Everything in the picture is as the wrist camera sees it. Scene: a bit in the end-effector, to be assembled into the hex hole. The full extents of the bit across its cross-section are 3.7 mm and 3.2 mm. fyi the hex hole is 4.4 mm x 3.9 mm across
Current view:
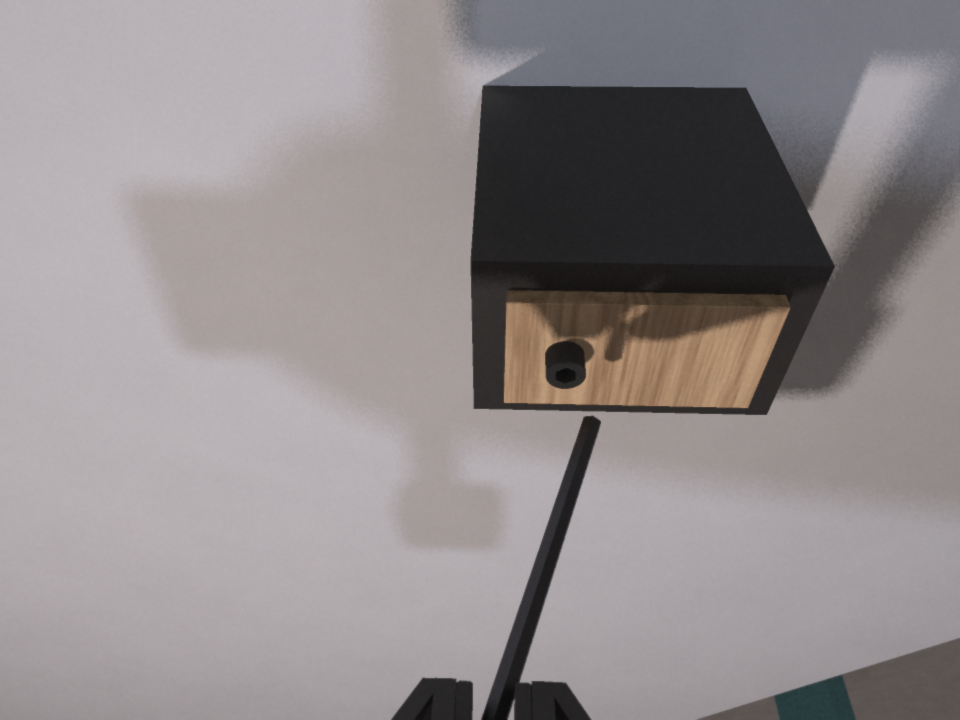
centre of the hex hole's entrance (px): (565, 375)
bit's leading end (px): (592, 421)
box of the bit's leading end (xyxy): [583, 414, 601, 427]
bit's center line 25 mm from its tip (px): (553, 539)
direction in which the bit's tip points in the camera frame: [0.35, -0.69, 0.63]
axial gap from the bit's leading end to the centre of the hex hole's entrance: 9.1 mm
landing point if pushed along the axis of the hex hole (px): (588, 383)
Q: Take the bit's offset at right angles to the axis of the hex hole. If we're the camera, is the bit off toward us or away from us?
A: away from us
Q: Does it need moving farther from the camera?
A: No.
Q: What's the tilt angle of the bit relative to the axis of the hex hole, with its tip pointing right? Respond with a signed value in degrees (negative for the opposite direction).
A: 18
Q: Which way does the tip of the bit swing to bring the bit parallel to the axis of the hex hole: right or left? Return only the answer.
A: left
